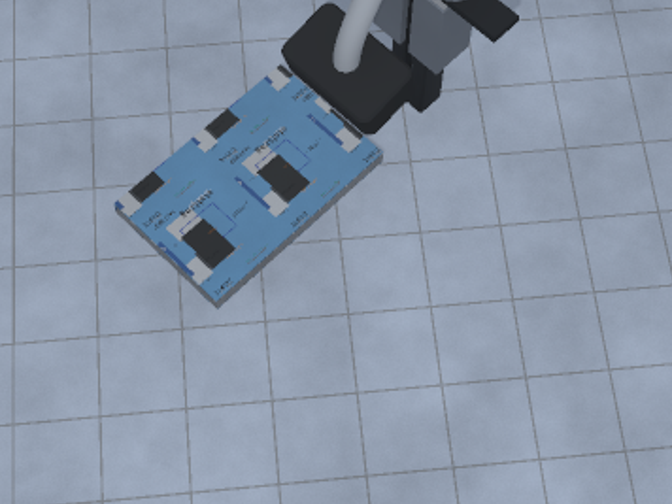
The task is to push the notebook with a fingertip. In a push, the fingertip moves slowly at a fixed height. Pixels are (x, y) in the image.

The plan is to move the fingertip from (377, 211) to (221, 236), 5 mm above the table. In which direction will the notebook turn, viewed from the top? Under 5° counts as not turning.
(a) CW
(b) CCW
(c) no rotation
a
